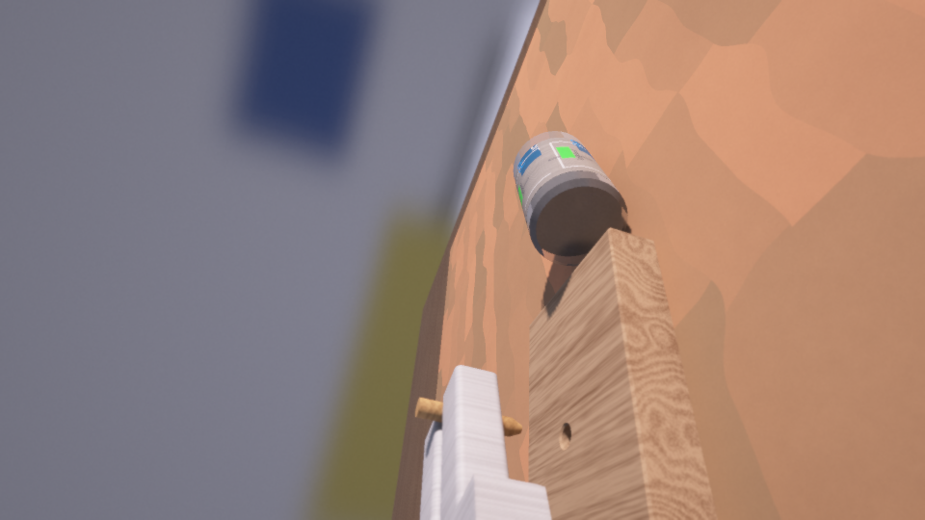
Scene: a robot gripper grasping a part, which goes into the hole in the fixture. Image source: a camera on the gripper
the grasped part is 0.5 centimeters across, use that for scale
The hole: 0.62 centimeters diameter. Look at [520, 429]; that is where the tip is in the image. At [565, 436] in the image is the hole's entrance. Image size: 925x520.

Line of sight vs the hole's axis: 64°
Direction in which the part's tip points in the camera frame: [0.95, 0.26, 0.16]
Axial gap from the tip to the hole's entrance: 13 mm
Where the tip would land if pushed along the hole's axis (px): [565, 439]
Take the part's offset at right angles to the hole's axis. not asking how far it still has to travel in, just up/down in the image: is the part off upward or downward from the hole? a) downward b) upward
a
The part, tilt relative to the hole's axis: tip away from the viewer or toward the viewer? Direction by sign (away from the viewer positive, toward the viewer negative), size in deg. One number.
0
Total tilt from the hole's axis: 0°
